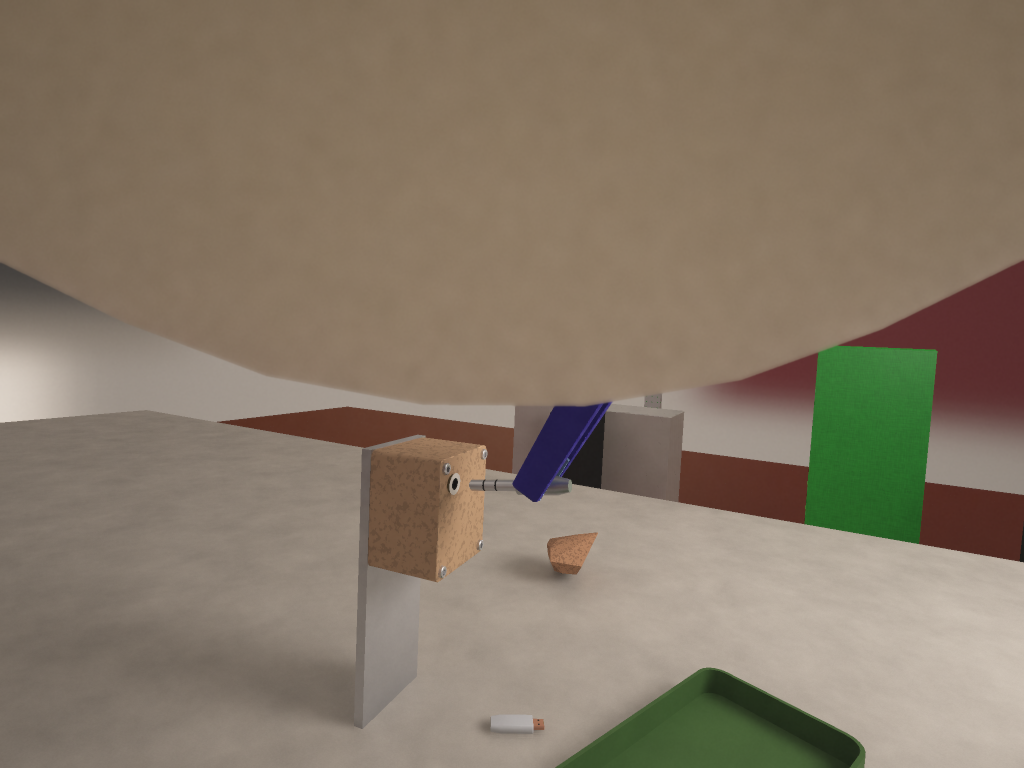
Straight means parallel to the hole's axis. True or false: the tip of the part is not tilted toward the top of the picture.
True
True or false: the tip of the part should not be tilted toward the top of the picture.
False
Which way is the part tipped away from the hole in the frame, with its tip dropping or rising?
dropping
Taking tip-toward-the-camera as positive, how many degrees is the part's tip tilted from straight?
-2.9 degrees
